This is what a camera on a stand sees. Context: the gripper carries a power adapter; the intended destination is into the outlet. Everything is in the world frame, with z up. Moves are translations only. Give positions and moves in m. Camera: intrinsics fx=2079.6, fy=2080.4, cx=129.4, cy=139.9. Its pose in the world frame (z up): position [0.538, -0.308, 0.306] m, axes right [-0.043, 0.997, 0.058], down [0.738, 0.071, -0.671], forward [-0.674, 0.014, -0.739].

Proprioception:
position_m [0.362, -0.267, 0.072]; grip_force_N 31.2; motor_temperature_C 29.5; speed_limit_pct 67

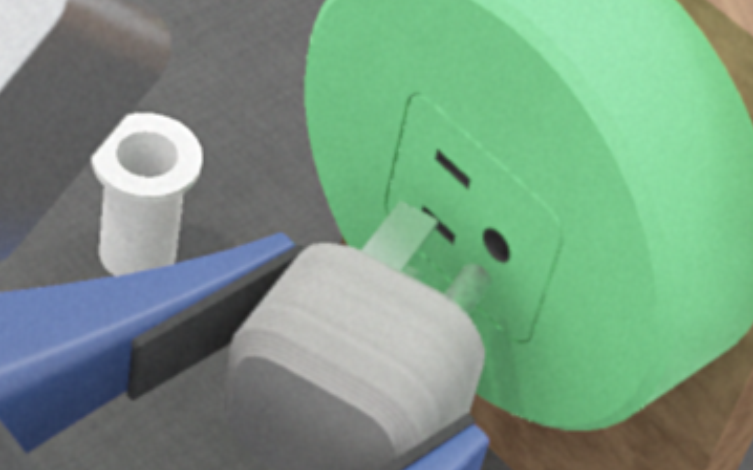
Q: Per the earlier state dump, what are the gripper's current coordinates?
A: [0.362, -0.267, 0.072]
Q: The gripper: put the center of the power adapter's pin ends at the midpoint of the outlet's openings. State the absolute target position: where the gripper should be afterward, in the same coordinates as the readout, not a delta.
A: [0.359, -0.264, 0.077]
